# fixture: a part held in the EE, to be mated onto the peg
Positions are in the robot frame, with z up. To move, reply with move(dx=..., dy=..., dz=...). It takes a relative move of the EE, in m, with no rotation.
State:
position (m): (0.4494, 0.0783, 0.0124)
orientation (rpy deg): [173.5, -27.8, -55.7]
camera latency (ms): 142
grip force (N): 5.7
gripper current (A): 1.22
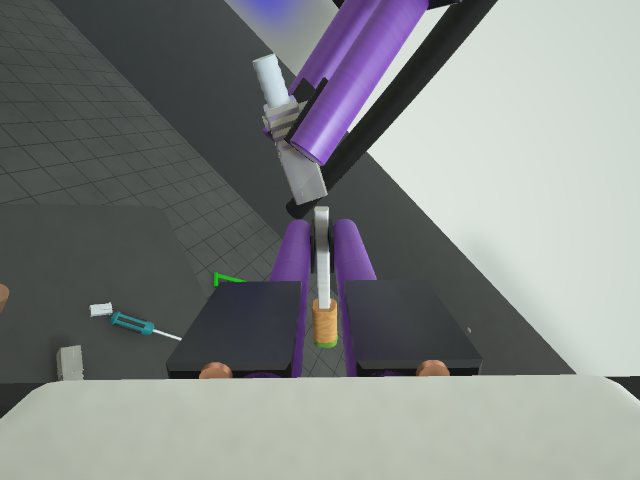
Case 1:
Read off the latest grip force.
5.7 N
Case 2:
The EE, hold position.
move(dx=0.0000, dy=0.0000, dz=0.0000)
